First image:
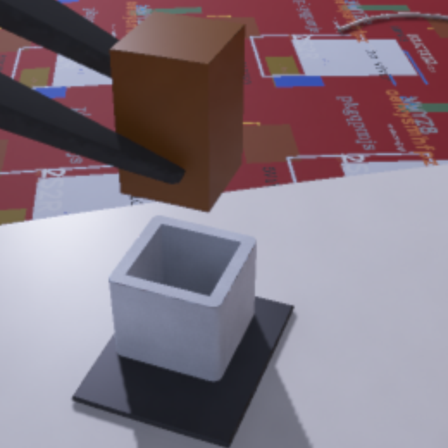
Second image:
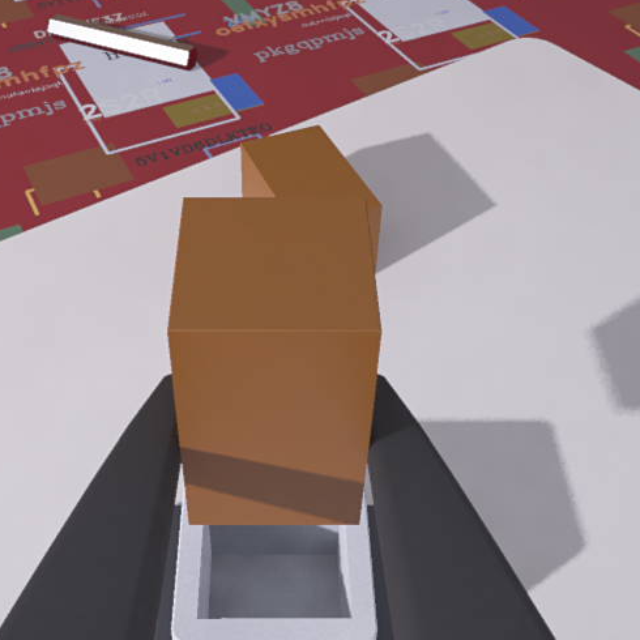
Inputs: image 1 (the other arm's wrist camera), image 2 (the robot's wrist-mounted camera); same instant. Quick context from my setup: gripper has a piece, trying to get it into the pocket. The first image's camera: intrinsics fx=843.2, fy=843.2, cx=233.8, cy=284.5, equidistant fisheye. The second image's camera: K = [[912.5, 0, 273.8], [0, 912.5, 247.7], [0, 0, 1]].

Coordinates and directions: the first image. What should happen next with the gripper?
It's lined up and straight, so guide it straight in.
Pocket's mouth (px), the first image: (184,258)
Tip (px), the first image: (182,178)
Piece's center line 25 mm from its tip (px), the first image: (181,114)
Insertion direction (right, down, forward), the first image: [-0.02, 0.76, 0.65]
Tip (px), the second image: (274,454)
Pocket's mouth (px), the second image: (274,548)
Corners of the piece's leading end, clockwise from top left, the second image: (199,392), (349,392), (359,525), (188,525)
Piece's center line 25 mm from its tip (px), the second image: (274,372)
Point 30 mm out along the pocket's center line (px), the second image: (274,470)
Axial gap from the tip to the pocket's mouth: 35.1 mm
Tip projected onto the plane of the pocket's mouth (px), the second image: (274,547)
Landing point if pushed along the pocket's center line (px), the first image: (184,258)
